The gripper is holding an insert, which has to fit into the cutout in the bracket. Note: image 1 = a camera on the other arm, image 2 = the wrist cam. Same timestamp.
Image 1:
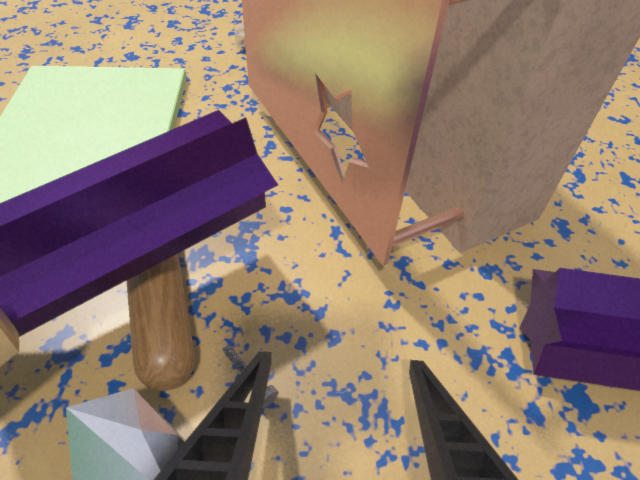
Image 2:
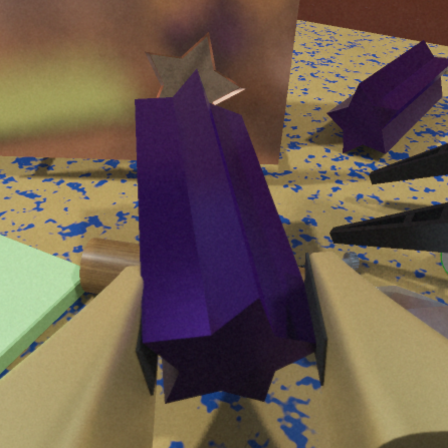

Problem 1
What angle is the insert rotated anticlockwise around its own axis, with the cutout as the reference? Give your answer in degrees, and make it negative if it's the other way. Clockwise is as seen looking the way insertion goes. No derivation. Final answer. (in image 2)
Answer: 7

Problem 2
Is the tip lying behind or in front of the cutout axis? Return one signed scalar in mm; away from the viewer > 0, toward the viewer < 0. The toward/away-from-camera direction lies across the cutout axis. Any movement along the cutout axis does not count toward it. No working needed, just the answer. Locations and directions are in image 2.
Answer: 0.0

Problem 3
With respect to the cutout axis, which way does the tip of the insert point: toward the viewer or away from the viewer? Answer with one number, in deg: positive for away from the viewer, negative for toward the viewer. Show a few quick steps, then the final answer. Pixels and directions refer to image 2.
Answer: Tip at (186, 123)
50 mm back along its center line: (204, 213)
If it were straight, that would be at (176, 205)
The difference has a component of 5.7 px away from the viewer
At about 3.13 px/mm, that's 5.7 / 3.13 = 1.8 mm
Its rear end leans asin(1.8 / 50) = 2° that way, so its tip points toward the viewer
=> -2

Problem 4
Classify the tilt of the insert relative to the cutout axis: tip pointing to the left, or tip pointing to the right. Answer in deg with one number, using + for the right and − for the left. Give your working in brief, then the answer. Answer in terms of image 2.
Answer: Tip at (186, 123)
50 mm back along its center line: (204, 213)
If it were straight, that would be at (176, 205)
The difference has a component of 28.5 px to the right
At about 3.8 px/mm, that's 28.5 / 3.8 = 7.5 mm
Its rear end leans asin(7.5 / 50) = 9° that way, so its tip points to the left
=> -9
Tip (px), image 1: (247, 157)
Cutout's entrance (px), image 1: (336, 130)
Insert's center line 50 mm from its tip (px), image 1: (102, 226)
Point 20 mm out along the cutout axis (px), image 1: (285, 146)
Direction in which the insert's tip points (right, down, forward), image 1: [0.81, -0.47, 0.35]
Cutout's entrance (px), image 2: (191, 86)
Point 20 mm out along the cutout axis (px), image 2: (188, 107)
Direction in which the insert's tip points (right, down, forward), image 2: [-0.15, -0.69, 0.70]
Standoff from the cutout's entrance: 33.7 mm
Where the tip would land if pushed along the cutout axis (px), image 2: (191, 86)
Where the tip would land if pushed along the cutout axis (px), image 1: (336, 130)
